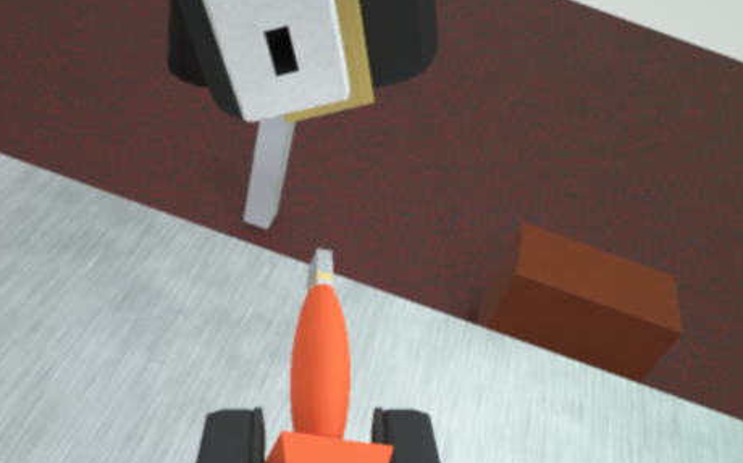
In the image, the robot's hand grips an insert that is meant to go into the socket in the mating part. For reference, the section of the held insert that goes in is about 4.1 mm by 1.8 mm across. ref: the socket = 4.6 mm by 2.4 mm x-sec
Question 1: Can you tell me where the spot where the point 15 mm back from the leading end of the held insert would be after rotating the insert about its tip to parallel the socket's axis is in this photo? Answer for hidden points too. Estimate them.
(331, 365)

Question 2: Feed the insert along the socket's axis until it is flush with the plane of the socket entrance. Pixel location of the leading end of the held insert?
(314, 215)

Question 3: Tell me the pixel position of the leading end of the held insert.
(319, 260)

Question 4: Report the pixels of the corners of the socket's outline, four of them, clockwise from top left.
(263, 31), (288, 25), (299, 70), (276, 76)

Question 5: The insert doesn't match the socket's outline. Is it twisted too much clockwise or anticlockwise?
clockwise

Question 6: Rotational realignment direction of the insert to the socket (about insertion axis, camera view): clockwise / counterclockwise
counterclockwise

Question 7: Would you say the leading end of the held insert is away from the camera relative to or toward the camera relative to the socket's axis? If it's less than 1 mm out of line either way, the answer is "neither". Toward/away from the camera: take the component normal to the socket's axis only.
Away

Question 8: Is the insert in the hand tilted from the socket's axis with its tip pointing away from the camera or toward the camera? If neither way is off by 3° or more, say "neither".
neither

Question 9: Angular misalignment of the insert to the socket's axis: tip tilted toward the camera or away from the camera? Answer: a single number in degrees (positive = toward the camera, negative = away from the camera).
1

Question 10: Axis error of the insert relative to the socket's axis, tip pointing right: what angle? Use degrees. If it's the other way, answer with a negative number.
5

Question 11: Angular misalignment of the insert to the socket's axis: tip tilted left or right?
Right

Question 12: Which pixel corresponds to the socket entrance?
(281, 51)
